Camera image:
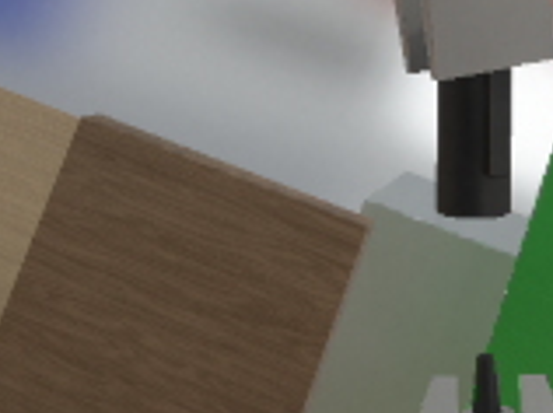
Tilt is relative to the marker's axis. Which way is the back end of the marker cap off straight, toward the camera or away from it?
Toward the camera, by 4°.
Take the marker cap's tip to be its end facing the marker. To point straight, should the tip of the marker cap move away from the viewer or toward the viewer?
toward
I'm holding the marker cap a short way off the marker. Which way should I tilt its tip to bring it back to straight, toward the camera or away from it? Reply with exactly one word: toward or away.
toward
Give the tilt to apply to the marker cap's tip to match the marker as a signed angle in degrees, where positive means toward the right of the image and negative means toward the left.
+3°
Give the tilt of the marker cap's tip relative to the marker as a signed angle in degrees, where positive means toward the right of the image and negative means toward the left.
-3°
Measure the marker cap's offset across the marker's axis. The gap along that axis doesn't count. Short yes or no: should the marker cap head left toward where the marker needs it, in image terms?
No
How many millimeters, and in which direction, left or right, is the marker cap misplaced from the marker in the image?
0.9 mm, left
